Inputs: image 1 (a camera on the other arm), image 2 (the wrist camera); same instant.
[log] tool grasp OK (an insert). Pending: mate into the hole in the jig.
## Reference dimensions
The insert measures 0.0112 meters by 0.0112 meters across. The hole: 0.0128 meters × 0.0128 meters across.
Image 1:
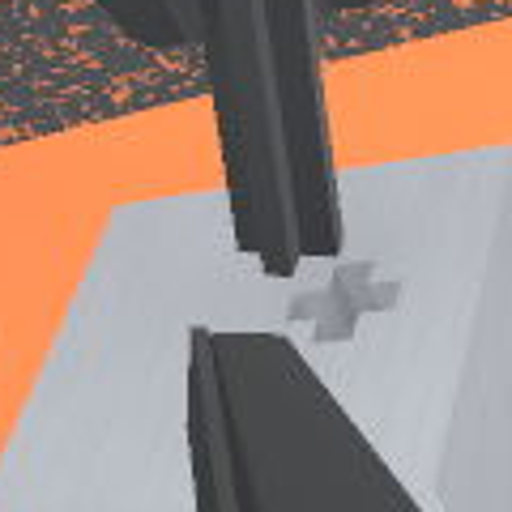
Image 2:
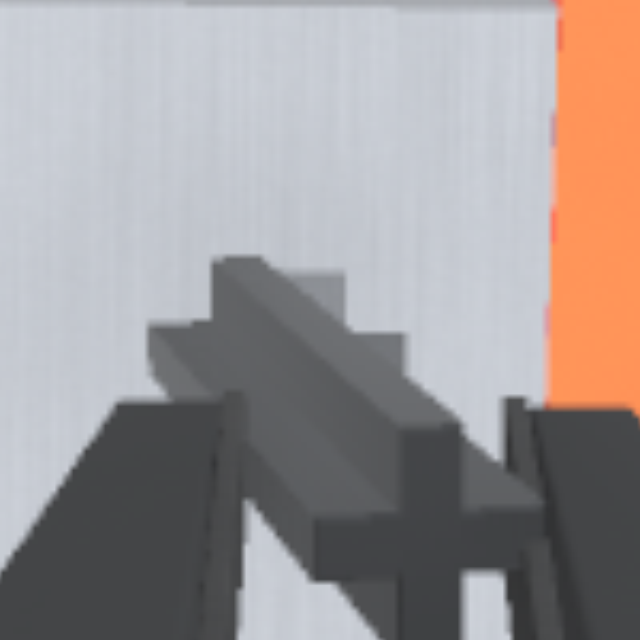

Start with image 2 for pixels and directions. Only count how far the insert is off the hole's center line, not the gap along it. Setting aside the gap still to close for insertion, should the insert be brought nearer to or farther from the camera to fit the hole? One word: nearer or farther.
farther
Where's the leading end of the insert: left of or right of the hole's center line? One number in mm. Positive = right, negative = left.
-5
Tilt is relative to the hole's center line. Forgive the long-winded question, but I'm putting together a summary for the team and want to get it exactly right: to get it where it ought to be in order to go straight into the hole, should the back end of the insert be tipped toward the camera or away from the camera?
Away
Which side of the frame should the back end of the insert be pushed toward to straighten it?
Left
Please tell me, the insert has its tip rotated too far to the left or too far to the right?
Too far to the left.
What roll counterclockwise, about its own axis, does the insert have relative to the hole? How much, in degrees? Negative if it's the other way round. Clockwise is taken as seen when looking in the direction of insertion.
0.2
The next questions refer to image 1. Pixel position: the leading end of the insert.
[291, 247]
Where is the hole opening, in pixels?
[343, 301]
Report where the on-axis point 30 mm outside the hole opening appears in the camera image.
[240, 83]
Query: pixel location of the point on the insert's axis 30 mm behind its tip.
[255, 7]
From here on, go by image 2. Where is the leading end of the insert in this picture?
[235, 343]
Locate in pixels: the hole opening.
[309, 366]
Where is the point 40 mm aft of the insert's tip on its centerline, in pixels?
[386, 497]
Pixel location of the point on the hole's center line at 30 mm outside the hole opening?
[303, 528]
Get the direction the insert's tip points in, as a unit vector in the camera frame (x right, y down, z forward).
[-0.22, -0.11, 0.97]
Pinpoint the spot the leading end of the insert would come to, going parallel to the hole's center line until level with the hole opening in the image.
[238, 318]
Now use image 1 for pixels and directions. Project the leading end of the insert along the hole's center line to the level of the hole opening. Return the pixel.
[309, 286]
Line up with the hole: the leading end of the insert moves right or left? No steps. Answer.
right
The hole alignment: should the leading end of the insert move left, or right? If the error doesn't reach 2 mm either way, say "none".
right
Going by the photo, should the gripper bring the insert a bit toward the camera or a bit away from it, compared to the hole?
A bit toward the camera, 5 mm.
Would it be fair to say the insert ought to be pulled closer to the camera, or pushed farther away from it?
pulled
